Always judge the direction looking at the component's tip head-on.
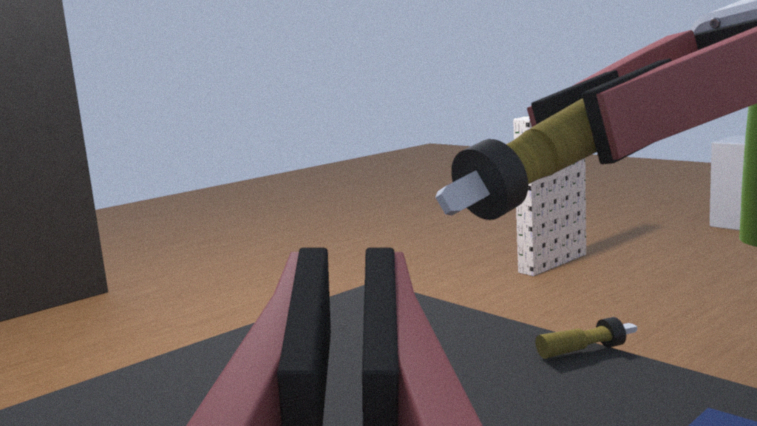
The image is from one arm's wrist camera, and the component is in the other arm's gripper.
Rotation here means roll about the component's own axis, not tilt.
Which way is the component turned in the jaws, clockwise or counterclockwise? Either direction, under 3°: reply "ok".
counterclockwise

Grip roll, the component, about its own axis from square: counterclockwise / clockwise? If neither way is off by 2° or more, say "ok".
counterclockwise
